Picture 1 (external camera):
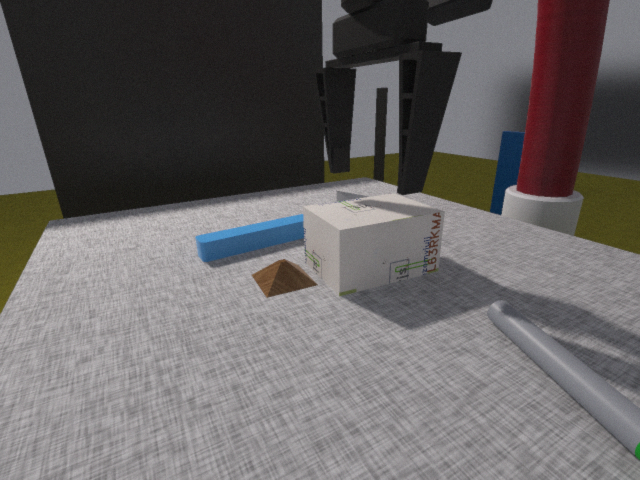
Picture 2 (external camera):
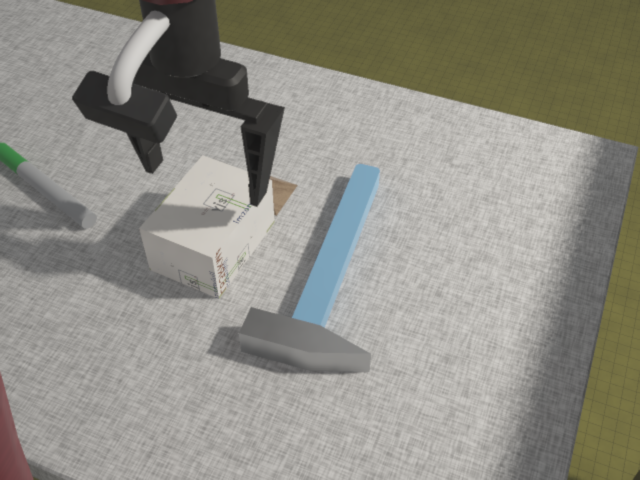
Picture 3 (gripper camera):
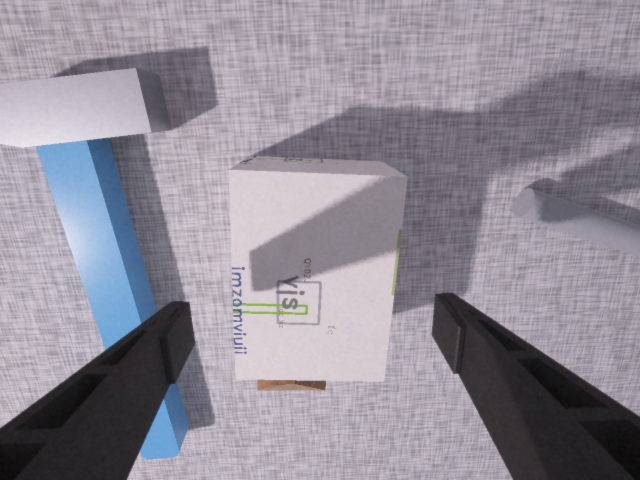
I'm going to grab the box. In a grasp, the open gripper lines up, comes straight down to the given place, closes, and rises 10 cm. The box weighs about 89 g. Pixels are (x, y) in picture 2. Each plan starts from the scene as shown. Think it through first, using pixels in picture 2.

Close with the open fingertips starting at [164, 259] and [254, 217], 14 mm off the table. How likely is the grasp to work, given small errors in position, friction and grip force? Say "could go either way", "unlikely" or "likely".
Way in: a finger hits the box at [158, 235].
Answer: unlikely

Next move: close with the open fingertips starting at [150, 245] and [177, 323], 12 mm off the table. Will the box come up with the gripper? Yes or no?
Way in: clear.
The fingers overlap it by 42 mm from their tips.
They meet a corner or a slope.
That's too steep for friction to hold.
Answer: No
